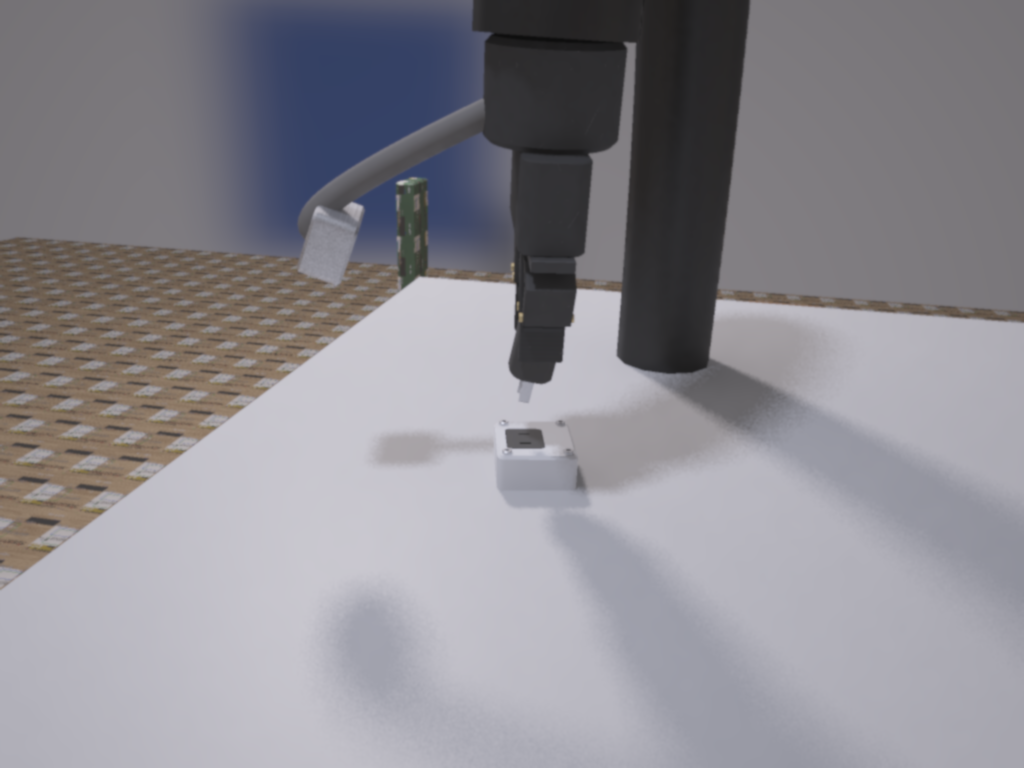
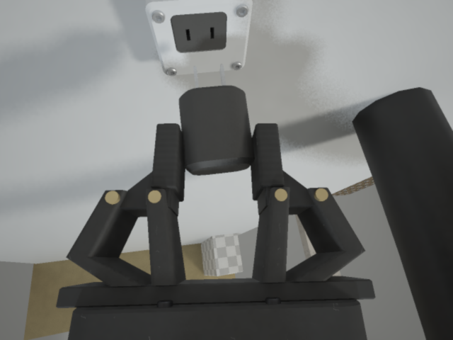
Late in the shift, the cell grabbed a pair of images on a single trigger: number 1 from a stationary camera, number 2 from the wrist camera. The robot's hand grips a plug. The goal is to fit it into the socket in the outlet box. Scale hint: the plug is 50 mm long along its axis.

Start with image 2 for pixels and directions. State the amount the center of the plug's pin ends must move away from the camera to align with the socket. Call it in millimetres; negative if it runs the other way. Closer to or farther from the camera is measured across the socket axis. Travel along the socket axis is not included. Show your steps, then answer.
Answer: Image 2: tip at (208, 68), socket at (200, 34)
Image 1: tip at (522, 397), socket at (524, 438)
Let g be the gap along the axis, d the offset away from image 2's camera, and s the offset to the right in image 2
s ≈ 1.5 mm
In image 2 it looks 14.7 mm out along the axis: 0.64 g + 0.77 d - 0.01 s = 14.7
In image 1 it looks 23.6 mm out along the axis: 0.91 g + 0.06 d + 0.42 s = 23.6
Solving: g = 25.4 mm, d = -2.0 mm
So: 2.0
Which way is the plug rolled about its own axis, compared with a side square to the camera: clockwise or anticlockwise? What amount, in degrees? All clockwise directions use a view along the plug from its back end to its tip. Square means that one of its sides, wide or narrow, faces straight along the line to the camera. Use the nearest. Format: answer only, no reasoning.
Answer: 3° clockwise
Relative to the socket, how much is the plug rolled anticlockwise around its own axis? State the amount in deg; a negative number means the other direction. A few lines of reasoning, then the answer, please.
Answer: Across its tip, its midline runs from (193, 69) to (222, 67)
Matched to the socket, that would run from (193, 69) to (222, 67)
So it's rolled about 0°
So: 0
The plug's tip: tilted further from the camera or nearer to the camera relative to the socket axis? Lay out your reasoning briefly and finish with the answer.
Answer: If it were straight, the plug would be seen about 46° from end-on
It's seen about 58° from end-on
Its back end leans 58 - 46 = 12° further from the camera, so its tip points nearer to the camera
So: Nearer
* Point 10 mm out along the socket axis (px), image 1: (525, 423)
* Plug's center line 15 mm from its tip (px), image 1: (528, 374)
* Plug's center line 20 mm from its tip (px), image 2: (213, 107)
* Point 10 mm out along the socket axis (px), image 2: (202, 48)
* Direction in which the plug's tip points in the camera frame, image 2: [-0.12, -0.98, 0.16]
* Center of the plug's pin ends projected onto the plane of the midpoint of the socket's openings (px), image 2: (202, 30)
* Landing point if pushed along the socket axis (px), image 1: (521, 437)
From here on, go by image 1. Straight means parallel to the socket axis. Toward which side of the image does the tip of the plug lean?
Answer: Left
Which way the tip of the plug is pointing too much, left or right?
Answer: It points too much to the left.
